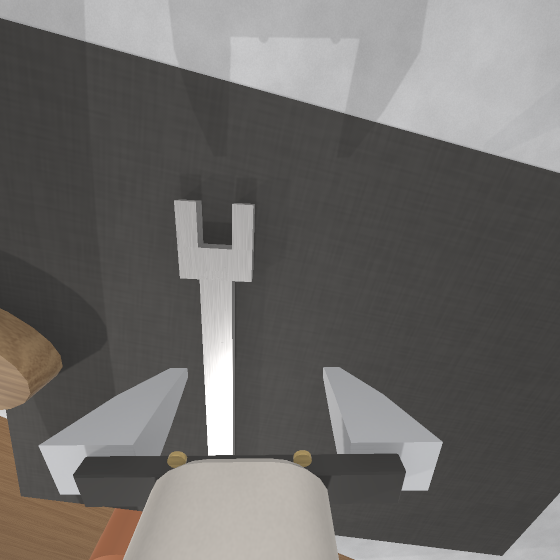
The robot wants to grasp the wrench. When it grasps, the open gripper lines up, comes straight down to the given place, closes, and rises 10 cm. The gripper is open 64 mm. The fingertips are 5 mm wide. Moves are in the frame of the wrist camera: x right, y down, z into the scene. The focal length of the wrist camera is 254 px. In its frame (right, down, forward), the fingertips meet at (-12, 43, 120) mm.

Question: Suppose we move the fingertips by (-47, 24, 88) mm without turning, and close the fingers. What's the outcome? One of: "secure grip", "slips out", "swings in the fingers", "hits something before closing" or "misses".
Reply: secure grip

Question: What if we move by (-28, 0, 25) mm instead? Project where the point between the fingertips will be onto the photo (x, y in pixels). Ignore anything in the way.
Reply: (211, 355)

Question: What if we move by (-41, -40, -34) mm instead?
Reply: (125, 288)

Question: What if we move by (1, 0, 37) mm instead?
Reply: (262, 349)

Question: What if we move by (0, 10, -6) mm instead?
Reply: (254, 399)
